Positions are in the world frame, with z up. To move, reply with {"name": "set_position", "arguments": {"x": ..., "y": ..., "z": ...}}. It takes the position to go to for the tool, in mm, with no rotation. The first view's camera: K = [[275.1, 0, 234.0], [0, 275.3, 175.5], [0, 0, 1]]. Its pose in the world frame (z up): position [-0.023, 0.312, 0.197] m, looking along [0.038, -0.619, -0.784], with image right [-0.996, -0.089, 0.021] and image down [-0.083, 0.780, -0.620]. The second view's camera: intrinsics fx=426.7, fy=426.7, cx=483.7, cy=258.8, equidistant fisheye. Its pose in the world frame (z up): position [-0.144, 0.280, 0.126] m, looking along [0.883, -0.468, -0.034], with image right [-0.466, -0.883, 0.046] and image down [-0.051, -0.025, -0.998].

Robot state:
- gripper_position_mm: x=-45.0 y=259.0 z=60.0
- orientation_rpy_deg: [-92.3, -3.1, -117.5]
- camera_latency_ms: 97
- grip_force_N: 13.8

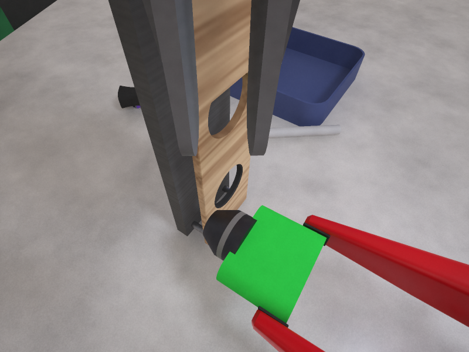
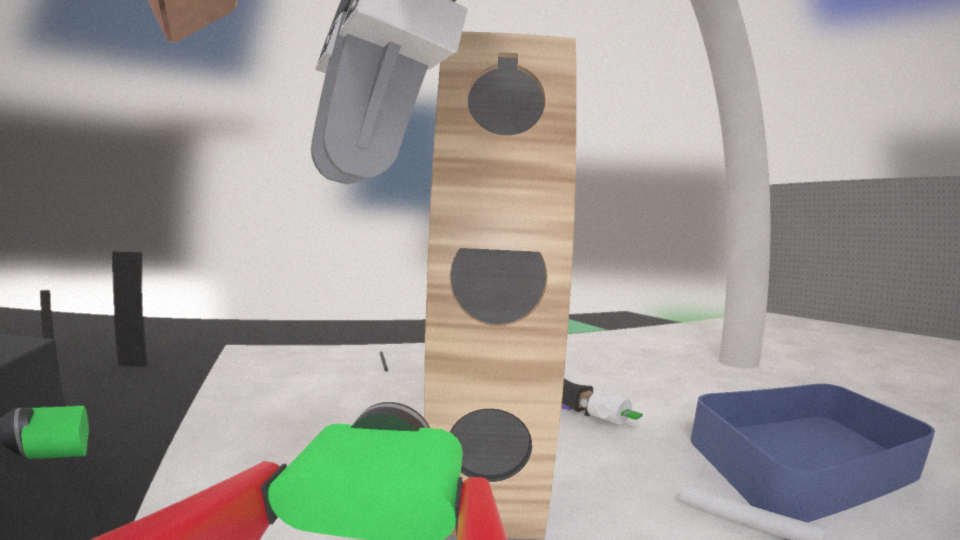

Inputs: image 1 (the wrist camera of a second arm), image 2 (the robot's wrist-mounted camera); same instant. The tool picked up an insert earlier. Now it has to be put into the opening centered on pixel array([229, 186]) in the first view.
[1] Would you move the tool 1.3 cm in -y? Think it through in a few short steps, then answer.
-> Now at x=-45.0 y=259.0 z=60.0
Move by x=0.0 y=-13.0 z=0.0
x: -45.0 + 0.0 = -45.0
y: 259.0 - 13.0 = 246.0
z: 60.0 + 0.0 = 60.0
So: {"name": "set_position", "arguments": {"x": -45.0, "y": 246.0, "z": 60.0}}
